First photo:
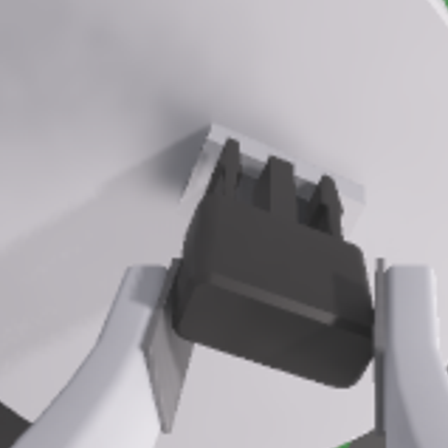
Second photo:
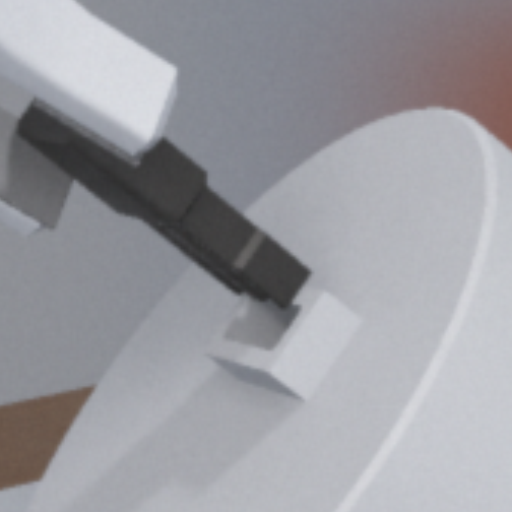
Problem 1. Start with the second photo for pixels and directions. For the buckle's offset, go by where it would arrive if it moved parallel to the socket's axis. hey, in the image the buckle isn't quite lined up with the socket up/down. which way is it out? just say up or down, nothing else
up
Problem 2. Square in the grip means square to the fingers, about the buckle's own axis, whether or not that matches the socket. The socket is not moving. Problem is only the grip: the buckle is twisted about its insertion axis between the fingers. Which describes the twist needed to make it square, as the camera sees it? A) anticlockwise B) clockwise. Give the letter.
A
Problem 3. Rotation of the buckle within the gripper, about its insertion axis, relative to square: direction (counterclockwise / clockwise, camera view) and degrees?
clockwise, 27°
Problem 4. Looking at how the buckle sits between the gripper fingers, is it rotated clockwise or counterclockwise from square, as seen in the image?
Clockwise
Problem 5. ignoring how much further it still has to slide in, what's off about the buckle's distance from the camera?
it's too far
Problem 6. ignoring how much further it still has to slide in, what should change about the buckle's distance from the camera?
make it closer
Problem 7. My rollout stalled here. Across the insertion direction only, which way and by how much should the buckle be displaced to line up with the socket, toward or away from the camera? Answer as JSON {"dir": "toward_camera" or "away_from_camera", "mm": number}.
{"dir": "toward_camera", "mm": 3.1}
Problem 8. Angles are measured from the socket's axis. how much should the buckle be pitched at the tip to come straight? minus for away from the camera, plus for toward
+4°
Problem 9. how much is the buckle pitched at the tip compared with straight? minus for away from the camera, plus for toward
-4°
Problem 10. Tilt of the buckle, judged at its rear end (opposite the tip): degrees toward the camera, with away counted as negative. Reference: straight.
4°
